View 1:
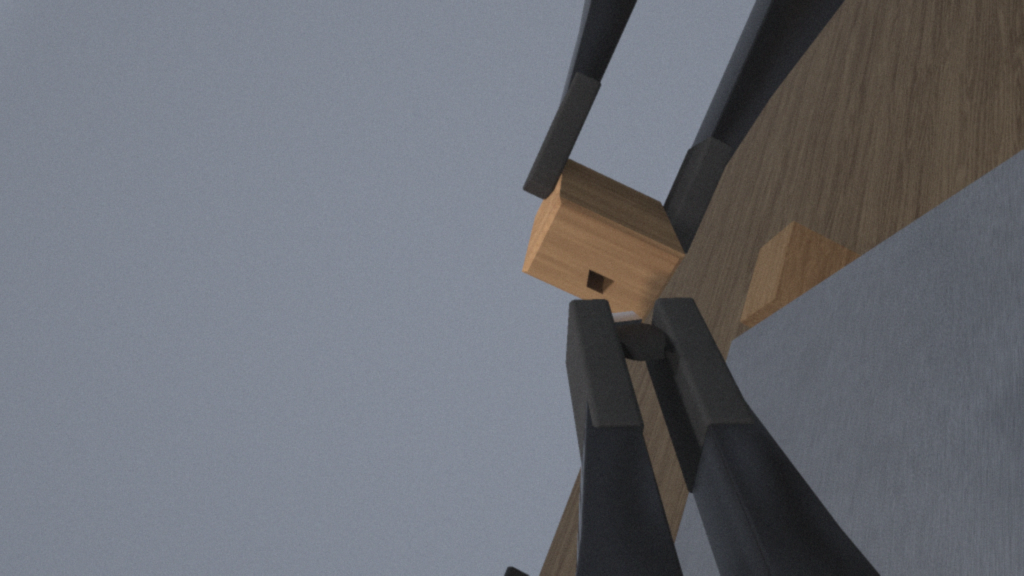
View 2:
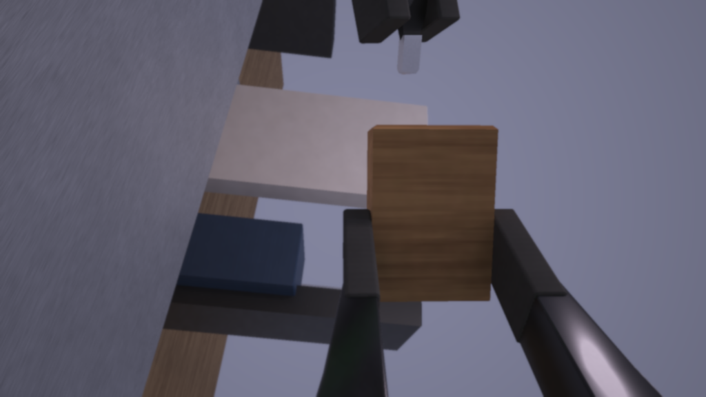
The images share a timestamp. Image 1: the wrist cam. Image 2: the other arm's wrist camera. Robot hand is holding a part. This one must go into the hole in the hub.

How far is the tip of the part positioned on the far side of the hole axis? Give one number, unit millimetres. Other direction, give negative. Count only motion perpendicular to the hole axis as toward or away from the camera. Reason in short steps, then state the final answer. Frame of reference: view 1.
View 1: tip at [617, 320], hole at [598, 283]
View 2: tip at [406, 73], hole at [419, 127]
Let g be the gap along the axis, d the offset away from view 1's camera, and s the offset to the right in view 1
s ≈ 4.1 mm
In view 1 it looks 10.1 mm out along the axis: 0.39 g + 0.92 d - 0.03 s = 10.1
In view 2 it looks 18.9 mm out along the axis: 1.0 g - 0.04 d + 0.03 s = 18.9
Solving: g = 18.9 mm, d = 3.1 mm
Answer: 3.1
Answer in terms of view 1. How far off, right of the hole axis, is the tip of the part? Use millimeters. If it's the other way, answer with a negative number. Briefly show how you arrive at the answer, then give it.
Tip at [617, 320], hole at [598, 283]
Gap along the axis ≈ 18.9 mm
Pushed straight in, it lands at [614, 291]
Its miss has a component of 14.2 px right
Scale that way ≈ 3.44 px/mm
Offset = 14.2 / 3.44 = 4.1 mm
Answer: 4.1
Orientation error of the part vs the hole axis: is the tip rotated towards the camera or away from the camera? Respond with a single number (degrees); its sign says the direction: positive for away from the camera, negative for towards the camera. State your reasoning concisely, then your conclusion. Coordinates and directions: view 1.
Tip at [617, 320]
30 mm back along its center line: [643, 346]
If it were straight, that would be at [625, 381]
The difference has a component of 30.6 px towards the camera
At about 3.99 px/mm, that's 30.6 / 3.99 = 7.7 mm
Its back end leans asin(7.7 / 30) = 15° that way, so its tip points away from the camera
Answer: 15
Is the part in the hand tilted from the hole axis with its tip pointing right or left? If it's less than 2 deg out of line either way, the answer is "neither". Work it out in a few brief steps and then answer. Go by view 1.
Tip at [617, 320]
30 mm back along its center line: [643, 346]
If it were straight, that would be at [625, 381]
The difference has a component of 20.8 px right
At about 4.69 px/mm, that's 20.8 / 4.69 = 4.4 mm
Its back end leans asin(4.4 / 30) = 8° that way, so its tip points left
Answer: left
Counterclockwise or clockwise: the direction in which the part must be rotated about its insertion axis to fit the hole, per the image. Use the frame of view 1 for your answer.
clockwise
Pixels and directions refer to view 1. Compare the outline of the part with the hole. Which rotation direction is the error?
Counterclockwise
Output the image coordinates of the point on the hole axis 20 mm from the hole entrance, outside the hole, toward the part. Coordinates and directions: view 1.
[601, 313]
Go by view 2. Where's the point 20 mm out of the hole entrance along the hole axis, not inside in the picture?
[420, 70]
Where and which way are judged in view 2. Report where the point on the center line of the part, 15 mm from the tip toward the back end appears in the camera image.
[409, 27]
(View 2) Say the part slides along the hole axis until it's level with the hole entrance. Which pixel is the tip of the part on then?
[405, 127]
